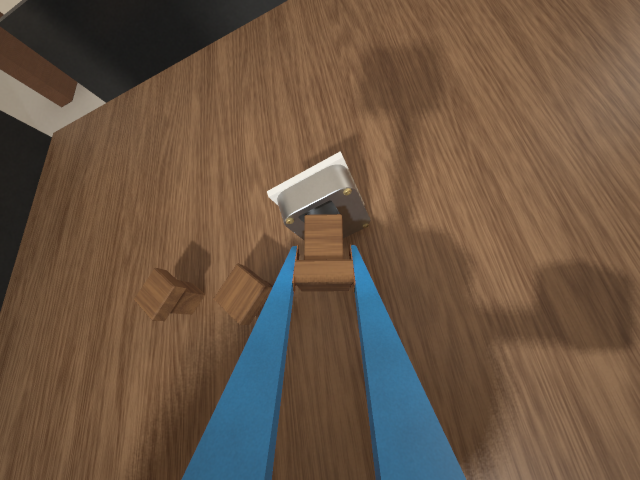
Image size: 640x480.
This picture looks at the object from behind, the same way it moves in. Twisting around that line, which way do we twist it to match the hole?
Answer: Counterclockwise.
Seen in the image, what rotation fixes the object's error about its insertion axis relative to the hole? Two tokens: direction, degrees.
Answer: anticlockwise 18
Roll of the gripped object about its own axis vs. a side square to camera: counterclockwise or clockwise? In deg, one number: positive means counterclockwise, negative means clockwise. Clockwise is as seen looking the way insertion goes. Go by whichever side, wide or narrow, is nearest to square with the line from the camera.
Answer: 1
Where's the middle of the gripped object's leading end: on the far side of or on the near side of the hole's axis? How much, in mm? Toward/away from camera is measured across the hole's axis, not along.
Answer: Near side, 2.9 mm
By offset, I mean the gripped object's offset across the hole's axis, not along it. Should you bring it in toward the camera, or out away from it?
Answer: Out away from it
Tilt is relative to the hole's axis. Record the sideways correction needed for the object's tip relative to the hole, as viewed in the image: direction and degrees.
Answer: Left, 19°
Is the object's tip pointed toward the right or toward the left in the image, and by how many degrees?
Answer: Toward the right, 19°
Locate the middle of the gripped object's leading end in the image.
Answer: (323, 221)
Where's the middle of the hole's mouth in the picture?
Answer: (320, 215)
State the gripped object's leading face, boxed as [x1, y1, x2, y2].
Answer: [306, 214, 340, 227]
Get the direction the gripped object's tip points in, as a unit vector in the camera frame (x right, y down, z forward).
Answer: [0.00, -0.95, 0.31]
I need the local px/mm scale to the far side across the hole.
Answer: 0.8
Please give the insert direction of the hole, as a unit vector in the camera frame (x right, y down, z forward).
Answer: [-0.32, -0.85, 0.42]
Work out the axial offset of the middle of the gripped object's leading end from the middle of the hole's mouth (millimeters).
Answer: 6.0 mm
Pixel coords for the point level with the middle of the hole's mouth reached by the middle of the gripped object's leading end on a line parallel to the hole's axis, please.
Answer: (320, 213)
